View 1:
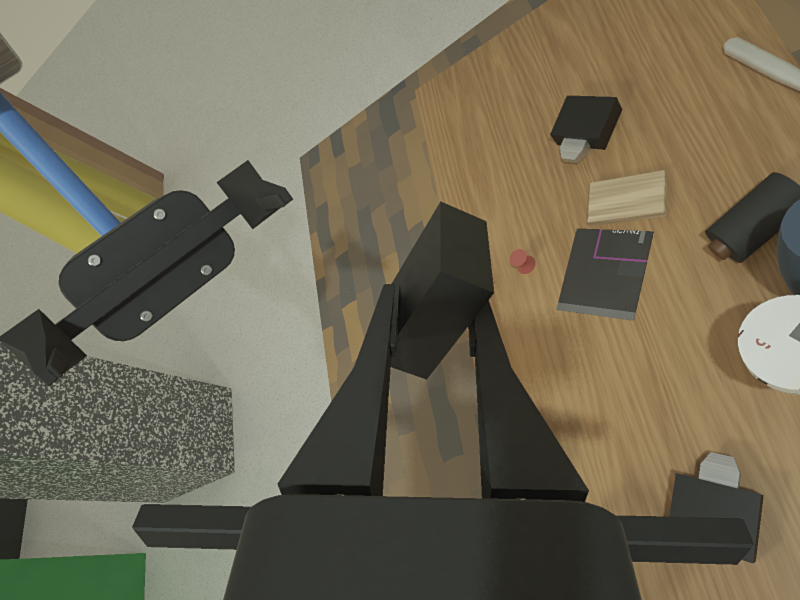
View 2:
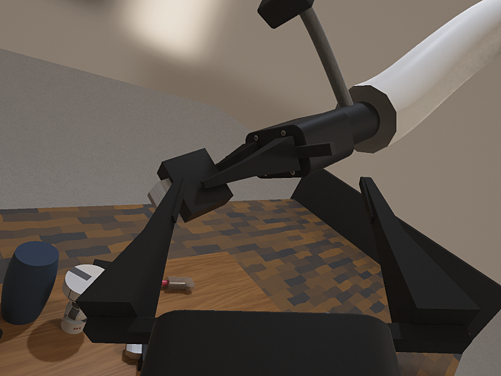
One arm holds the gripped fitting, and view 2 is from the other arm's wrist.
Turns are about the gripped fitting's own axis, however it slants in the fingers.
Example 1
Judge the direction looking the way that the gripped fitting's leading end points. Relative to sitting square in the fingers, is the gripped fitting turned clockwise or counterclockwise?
clockwise

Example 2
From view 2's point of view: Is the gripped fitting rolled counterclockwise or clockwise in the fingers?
counterclockwise
